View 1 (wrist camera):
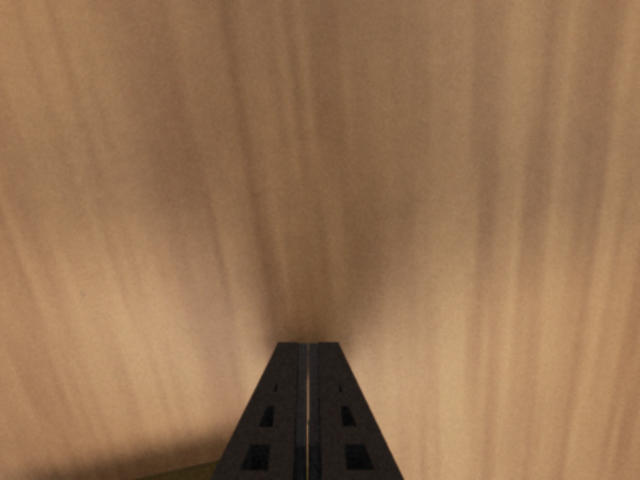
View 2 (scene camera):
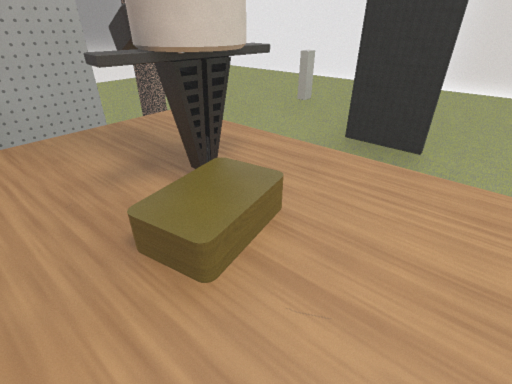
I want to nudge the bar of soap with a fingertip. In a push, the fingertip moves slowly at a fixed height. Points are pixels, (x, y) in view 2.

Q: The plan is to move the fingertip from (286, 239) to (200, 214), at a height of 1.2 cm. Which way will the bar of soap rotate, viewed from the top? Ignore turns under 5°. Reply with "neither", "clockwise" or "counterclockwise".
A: clockwise
